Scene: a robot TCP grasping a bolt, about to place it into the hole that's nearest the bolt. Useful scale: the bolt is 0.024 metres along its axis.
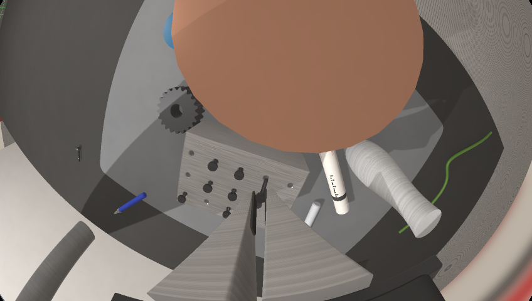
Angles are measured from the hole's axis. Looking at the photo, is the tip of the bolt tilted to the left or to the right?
To the right.
